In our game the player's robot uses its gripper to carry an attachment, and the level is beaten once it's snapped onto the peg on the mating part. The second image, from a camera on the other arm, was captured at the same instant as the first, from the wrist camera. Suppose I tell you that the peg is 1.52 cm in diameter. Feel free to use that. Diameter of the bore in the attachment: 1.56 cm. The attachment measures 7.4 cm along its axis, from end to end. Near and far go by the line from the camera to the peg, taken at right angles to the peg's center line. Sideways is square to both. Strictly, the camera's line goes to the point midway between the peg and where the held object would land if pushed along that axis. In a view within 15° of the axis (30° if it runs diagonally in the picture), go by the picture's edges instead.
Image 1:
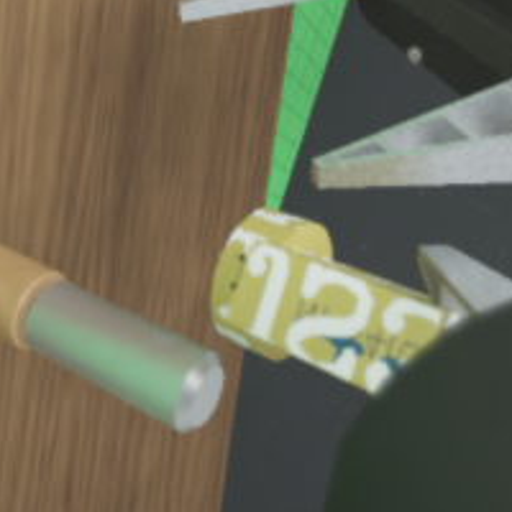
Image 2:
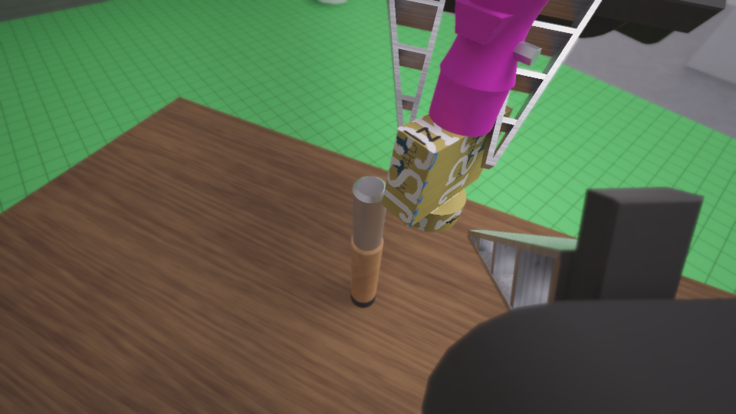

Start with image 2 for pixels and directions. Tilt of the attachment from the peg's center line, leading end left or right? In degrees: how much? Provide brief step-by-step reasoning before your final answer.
Leading end at (426, 208)
50 mm back along its center line: (473, 82)
If it were straight, that would be at (462, 89)
The difference has a component of 11.6 px right
At about 3.86 px/mm, that's 11.6 / 3.86 = 3.0 mm
Its rear end leans asin(3.0 / 50) = 3° that way, so its leading end points left
Answer: Left, 3°

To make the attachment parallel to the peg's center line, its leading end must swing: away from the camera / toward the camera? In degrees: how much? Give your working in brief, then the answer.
If it were straight, the attachment would be seen about 40° from end-on
It's seen about 46° from end-on
Its rear end leans 46 - 40 = 6° away from the camera, so its leading end points toward the camera
Answer: Away, 6°

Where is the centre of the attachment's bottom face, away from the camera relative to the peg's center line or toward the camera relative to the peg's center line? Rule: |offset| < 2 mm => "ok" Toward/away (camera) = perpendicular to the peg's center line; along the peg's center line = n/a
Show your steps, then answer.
Image 2: leading end at (426, 208), peg at (370, 186)
Image 1: leading end at (251, 272), peg at (207, 396)
Let g be the gap along the axis, d the offset away from image 2's camera, and s the offset to the right in image 2
s ≈ 23.4 mm
In image 2 it looks -6.9 mm out along the axis: 0.67 g + 0.74 d - 0.1 s = -6.9
In image 1 it looks -1.5 mm out along the axis: 0.93 g - 0.24 d - 0.3 s = -1.5
Solving: g = 3.5 mm, d = -9.4 mm
Answer: Toward

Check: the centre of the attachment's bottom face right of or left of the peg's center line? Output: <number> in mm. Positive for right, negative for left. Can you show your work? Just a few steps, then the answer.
Leading end at (426, 208), peg at (370, 186)
Gap along the axis ≈ 3.5 mm
Pushed straight on, it lands at (424, 213)
Its miss has a component of 58.0 px right
Scale that way ≈ 2.48 px/mm
Offset = 58.0 / 2.48 = 23.4 mm
Answer: +23.4
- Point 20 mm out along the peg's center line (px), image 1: (305, 446)
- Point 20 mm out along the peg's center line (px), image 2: (373, 149)
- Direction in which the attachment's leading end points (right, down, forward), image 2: [-0.12, 0.68, 0.73]
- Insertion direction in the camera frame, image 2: [-0.04, 0.62, 0.79]
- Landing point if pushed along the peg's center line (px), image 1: (234, 265)

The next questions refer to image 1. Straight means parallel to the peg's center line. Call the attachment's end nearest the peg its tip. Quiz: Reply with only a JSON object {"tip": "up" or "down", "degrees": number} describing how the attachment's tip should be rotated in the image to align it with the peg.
{"tip": "down", "degrees": 2}

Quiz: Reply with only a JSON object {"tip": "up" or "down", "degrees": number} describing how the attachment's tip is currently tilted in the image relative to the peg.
{"tip": "up", "degrees": 2}
